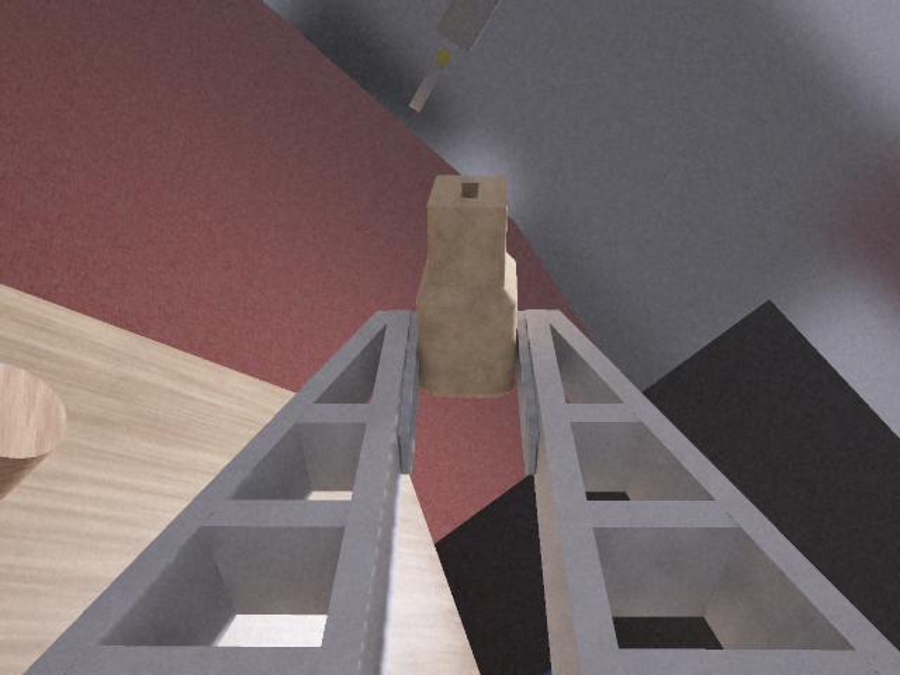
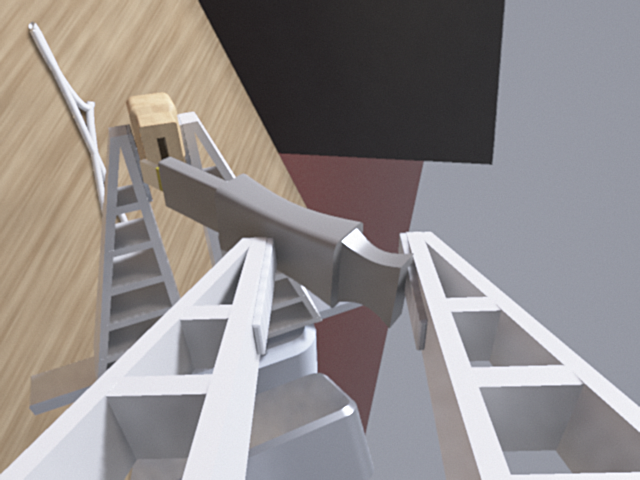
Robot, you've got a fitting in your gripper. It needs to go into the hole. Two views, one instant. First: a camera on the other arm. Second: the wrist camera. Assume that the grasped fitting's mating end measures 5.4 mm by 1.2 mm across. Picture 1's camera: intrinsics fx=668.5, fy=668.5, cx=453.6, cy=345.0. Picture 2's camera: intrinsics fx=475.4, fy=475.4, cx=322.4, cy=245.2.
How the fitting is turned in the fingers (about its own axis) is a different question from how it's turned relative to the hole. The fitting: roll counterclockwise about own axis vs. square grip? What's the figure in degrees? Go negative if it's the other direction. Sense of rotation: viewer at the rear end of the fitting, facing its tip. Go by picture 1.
-9
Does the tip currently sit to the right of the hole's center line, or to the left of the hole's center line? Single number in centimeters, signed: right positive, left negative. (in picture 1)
-0.56
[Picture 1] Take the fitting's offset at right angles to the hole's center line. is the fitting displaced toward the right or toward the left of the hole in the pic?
toward the left
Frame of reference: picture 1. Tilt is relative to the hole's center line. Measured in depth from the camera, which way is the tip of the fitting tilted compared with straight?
Away from the camera
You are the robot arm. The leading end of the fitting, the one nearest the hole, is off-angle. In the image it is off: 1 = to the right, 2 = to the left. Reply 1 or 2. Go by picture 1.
2
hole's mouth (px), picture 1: x=469, y=190
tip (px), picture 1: x=417, y=102
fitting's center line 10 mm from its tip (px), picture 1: x=467, y=14
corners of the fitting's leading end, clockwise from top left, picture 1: x=415, y=92, x=425, y=98, x=419, y=112, x=408, y=106
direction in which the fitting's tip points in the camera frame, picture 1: [-0.52, 0.67, 0.53]
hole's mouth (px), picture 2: x=163, y=150
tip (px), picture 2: x=143, y=170
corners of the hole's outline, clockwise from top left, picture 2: x=156, y=138, x=165, y=136, x=170, y=161, x=161, y=162
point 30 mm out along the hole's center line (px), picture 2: x=183, y=202
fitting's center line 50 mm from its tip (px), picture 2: x=329, y=258
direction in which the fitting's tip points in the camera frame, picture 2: [-0.82, -0.38, 0.43]
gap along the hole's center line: 0.95 cm
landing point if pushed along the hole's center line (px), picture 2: x=140, y=155
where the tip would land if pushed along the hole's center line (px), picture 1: x=420, y=190
